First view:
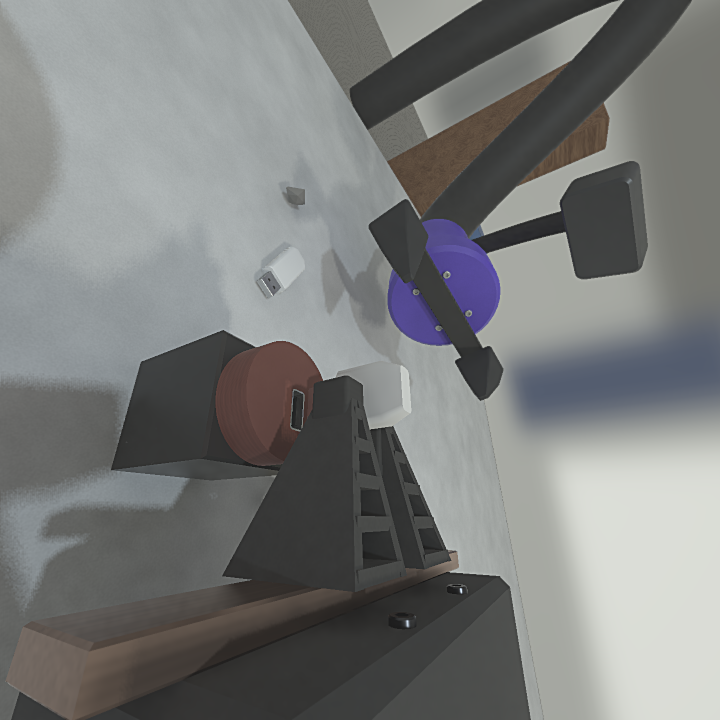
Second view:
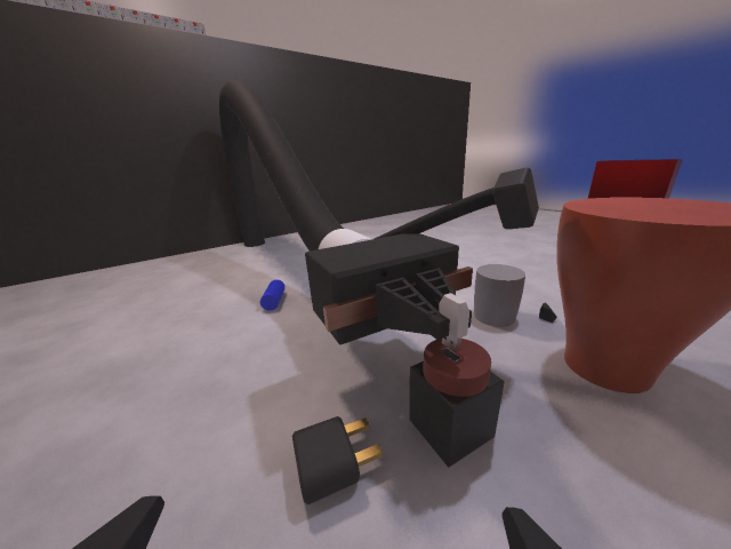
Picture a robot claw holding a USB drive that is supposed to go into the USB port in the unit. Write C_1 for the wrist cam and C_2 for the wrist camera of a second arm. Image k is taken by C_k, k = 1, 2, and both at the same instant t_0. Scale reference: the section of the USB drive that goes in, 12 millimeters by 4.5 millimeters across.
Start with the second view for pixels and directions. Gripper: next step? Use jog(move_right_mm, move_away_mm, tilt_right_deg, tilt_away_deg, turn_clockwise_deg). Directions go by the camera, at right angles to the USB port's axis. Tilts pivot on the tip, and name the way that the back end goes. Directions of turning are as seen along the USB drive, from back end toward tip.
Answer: jog(0.1, 0.1, 0, 0, 0)
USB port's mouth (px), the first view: (297, 410)
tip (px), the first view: (311, 407)
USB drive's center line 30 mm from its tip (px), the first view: (395, 391)
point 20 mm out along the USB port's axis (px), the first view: (348, 400)
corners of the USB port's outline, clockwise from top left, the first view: (293, 390), (303, 394), (301, 430), (290, 427)
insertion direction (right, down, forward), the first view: [-0.86, 0.21, 0.47]
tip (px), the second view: (450, 346)
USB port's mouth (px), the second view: (450, 354)
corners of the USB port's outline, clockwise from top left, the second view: (440, 350), (446, 347), (460, 358), (454, 361)
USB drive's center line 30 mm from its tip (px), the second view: (454, 303)
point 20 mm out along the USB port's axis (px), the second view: (452, 327)
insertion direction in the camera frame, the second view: [0.04, 0.92, 0.40]
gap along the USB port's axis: 6 mm
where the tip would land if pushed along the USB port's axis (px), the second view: (450, 354)
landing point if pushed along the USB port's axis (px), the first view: (297, 410)
